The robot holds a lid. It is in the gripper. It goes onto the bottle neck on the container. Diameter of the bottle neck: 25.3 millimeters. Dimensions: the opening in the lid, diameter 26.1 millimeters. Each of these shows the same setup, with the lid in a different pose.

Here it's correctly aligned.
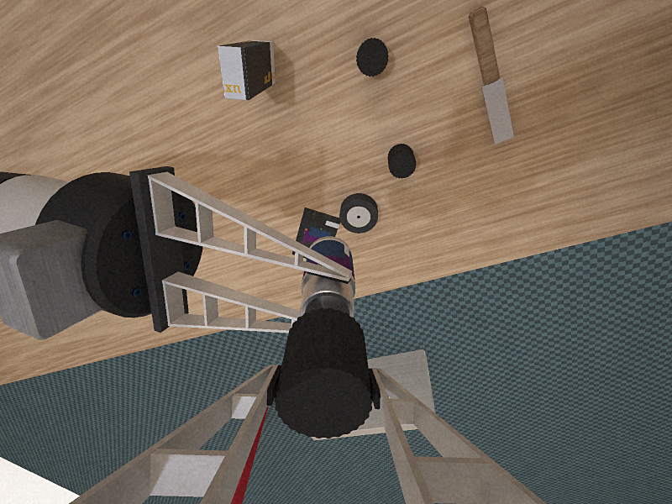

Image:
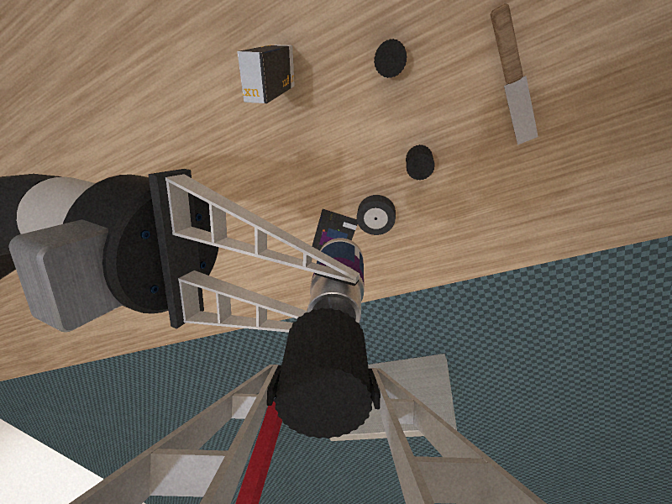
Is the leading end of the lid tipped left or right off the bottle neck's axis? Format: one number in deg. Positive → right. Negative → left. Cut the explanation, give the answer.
-4
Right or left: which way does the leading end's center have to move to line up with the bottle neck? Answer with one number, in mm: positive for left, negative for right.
-1.8
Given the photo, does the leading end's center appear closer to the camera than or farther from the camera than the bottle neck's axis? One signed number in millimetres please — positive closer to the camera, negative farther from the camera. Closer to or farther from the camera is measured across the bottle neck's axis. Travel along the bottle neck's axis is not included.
0.9
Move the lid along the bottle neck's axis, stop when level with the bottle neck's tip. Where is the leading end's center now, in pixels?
(329, 314)
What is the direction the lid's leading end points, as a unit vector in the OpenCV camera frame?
[0.00, -0.40, 0.91]

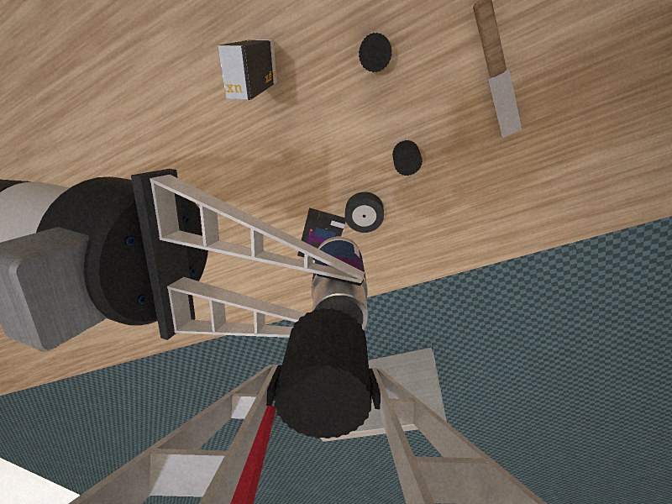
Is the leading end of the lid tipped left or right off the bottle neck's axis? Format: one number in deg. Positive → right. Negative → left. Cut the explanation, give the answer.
2
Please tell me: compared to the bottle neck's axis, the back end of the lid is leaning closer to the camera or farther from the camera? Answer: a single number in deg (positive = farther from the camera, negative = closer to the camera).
-1
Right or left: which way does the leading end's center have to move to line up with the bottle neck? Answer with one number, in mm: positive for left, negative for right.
-5.0
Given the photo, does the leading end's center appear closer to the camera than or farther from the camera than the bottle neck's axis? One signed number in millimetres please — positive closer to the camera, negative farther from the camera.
-2.6
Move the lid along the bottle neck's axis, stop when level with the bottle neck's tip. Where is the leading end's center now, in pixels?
(328, 323)
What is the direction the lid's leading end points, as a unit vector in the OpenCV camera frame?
[0.03, -0.38, 0.92]

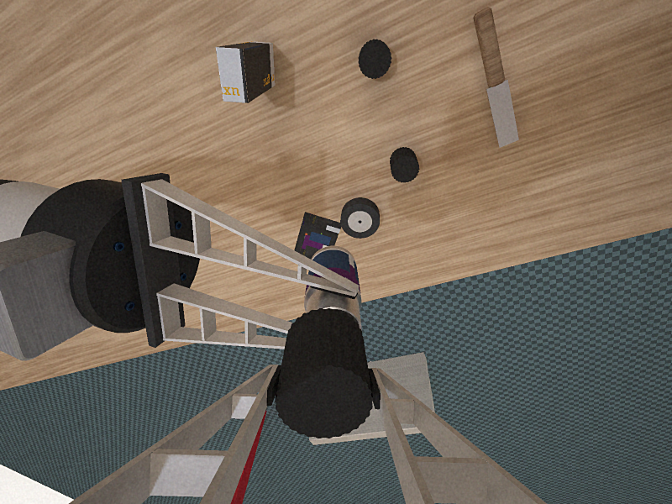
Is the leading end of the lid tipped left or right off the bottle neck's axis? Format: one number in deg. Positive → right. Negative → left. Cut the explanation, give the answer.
-1
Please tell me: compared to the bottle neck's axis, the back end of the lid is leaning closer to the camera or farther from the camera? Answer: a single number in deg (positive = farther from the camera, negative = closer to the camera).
-1
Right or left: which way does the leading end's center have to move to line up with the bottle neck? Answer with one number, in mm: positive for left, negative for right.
-3.2
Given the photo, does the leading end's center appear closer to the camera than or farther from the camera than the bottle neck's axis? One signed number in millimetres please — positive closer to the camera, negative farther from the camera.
0.9
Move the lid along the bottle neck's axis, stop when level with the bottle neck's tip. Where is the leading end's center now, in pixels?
(325, 330)
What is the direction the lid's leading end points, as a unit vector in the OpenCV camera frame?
[-0.02, -0.38, 0.92]

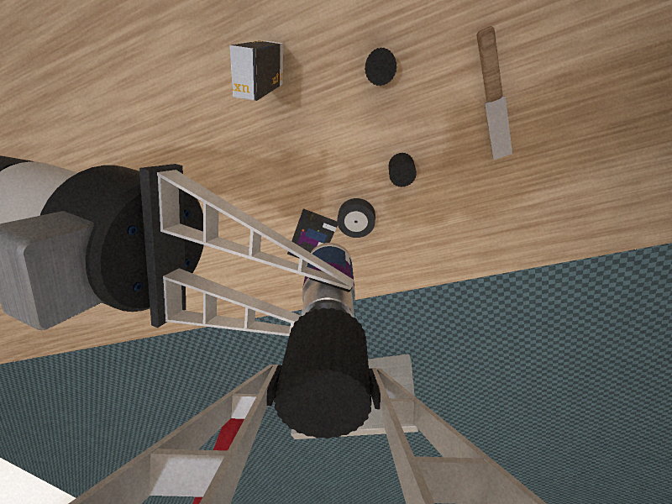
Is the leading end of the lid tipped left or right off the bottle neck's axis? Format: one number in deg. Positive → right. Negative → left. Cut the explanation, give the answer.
2
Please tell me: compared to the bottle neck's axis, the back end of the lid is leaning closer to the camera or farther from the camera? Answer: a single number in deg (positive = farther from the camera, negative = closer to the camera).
1
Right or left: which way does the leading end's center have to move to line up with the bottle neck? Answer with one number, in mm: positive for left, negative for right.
0.4
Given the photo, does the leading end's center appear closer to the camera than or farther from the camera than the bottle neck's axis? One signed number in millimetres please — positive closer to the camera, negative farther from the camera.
5.3
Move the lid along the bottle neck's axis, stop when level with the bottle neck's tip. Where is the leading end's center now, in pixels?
(328, 311)
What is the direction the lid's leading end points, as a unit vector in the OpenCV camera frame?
[0.03, -0.42, 0.91]
